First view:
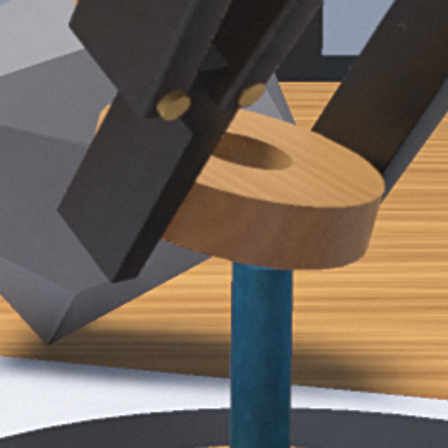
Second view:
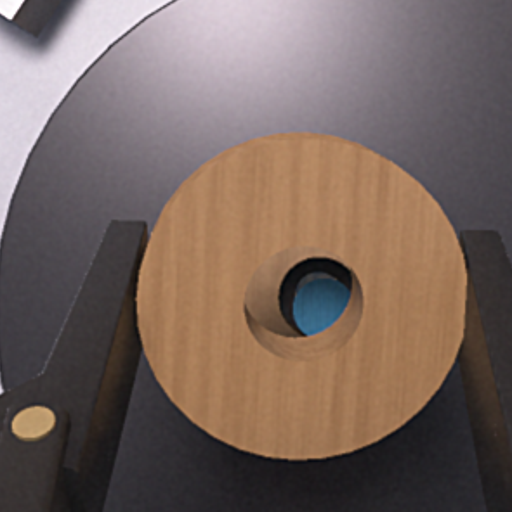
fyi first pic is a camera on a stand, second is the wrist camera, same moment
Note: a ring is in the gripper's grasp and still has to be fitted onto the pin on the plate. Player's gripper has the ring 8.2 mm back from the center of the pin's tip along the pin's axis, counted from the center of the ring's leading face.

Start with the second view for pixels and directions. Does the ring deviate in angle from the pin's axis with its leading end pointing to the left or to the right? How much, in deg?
Left, 5°
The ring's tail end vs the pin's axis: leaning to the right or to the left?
Right
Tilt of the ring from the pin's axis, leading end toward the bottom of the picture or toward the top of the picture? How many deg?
Up, 13°
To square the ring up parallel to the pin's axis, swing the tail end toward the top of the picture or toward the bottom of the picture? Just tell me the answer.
Up
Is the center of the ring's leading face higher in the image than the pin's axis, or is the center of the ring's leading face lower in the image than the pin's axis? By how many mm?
Higher, 4.2 mm
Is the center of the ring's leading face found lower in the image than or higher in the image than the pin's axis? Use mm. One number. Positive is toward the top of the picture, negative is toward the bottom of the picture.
4.2
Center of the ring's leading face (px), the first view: (225, 212)
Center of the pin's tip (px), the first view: (262, 261)
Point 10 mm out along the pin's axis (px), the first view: (263, 201)
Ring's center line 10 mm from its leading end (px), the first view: (241, 153)
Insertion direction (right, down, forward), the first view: [0.00, 0.98, 0.22]
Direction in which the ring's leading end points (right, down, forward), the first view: [-0.23, 0.92, 0.31]
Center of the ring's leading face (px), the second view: (297, 284)
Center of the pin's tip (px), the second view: (324, 309)
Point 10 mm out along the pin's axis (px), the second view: (325, 313)
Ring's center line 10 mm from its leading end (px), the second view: (303, 303)
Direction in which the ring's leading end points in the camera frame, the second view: [-0.05, -0.18, 0.98]
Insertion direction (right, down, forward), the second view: [0.05, 0.05, 1.00]
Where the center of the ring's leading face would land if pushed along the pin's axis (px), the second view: (297, 283)
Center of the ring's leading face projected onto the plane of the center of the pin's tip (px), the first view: (225, 261)
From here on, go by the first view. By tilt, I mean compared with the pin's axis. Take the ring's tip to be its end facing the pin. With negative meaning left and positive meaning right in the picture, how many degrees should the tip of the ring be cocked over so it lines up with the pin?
13°
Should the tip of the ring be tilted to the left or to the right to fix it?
The tip should be tilted to the right.
